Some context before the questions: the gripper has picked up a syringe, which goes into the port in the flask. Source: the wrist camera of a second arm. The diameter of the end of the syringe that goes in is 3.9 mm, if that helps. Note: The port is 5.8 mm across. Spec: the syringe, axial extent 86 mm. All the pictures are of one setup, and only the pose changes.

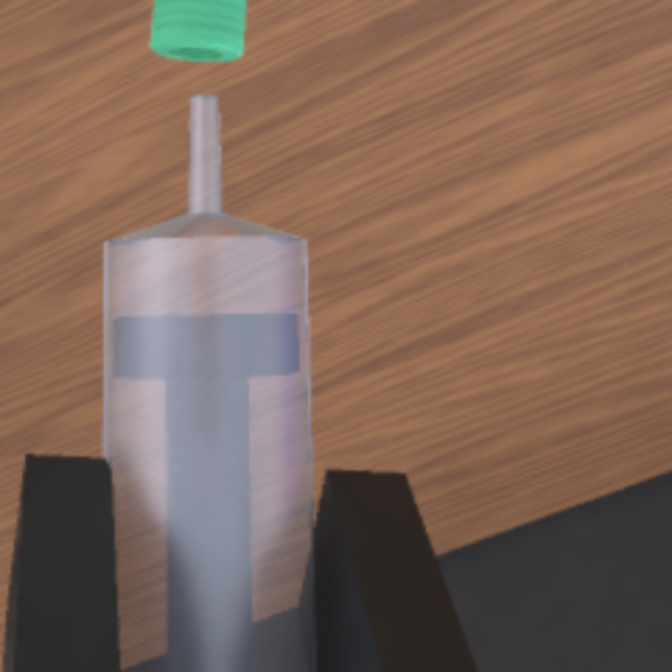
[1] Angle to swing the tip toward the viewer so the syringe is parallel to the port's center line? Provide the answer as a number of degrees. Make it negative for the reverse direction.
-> -1
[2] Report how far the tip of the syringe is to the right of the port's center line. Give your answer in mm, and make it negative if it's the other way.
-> 1.3
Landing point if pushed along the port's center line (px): (207, 54)
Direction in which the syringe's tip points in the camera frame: [-0.02, -0.98, 0.18]
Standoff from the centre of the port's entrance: 4.7 mm

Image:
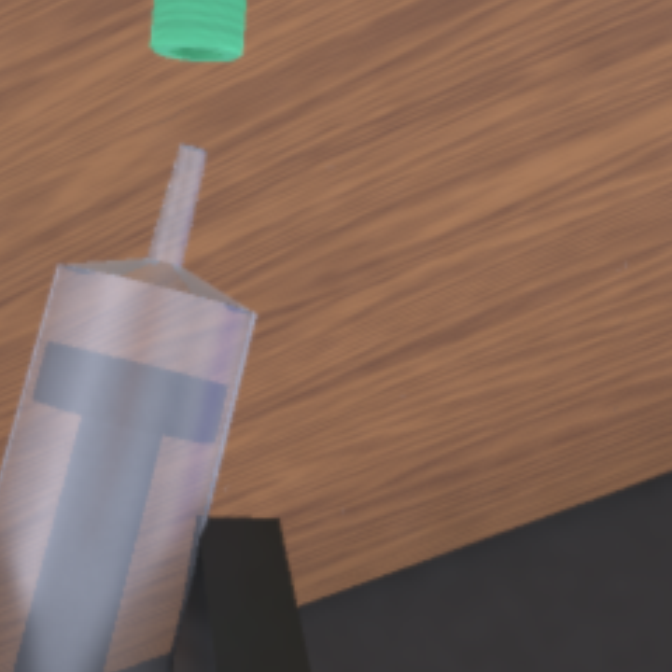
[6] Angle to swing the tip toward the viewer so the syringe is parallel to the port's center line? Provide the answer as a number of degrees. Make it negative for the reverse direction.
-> 2
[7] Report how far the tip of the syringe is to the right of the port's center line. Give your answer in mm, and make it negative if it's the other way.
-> 0.6
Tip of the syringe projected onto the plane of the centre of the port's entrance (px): (201, 55)
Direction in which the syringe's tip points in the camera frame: [0.23, -0.94, 0.23]
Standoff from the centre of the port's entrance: 10.4 mm

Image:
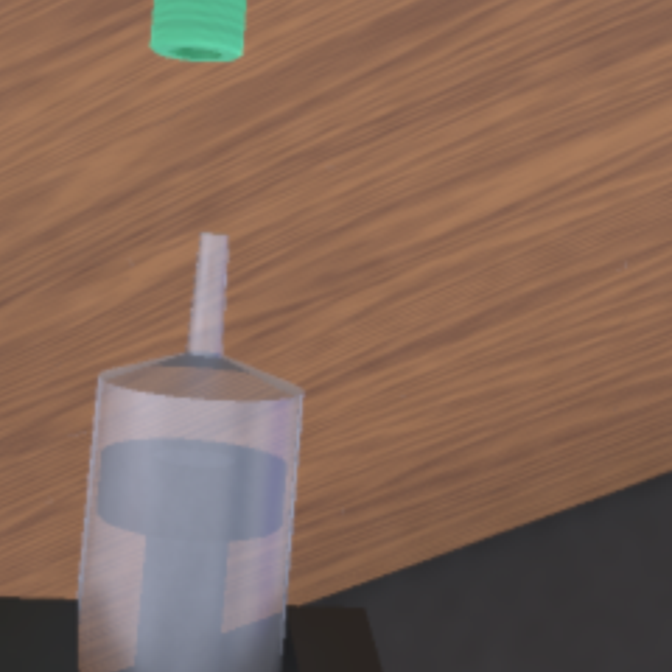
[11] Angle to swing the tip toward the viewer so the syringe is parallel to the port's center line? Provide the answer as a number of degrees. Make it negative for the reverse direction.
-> -6
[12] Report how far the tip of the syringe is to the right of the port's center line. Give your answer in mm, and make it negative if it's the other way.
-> 3.6
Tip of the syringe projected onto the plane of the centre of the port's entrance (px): (228, 56)
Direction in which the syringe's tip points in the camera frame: [0.08, -0.99, 0.10]
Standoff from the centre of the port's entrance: 19.5 mm
